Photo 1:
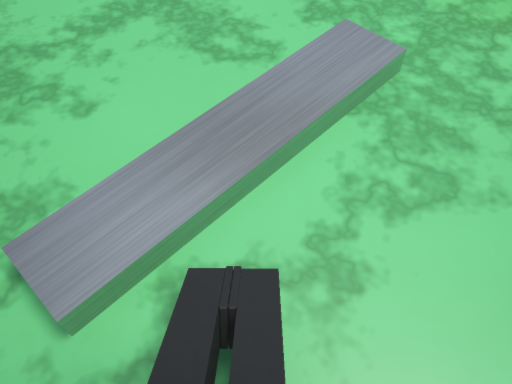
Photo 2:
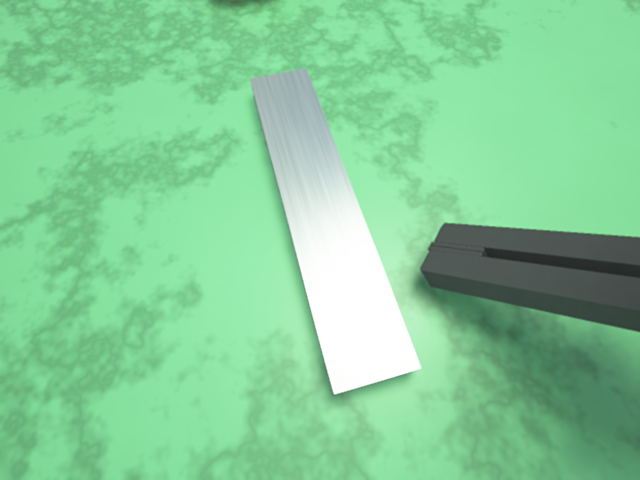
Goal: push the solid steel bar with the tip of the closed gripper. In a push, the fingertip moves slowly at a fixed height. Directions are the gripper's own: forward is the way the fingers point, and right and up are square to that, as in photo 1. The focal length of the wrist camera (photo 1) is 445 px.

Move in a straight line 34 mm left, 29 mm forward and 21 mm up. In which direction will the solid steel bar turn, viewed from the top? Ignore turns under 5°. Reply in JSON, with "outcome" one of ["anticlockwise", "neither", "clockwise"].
{"outcome": "clockwise"}

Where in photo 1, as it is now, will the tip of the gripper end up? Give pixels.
(149, 195)
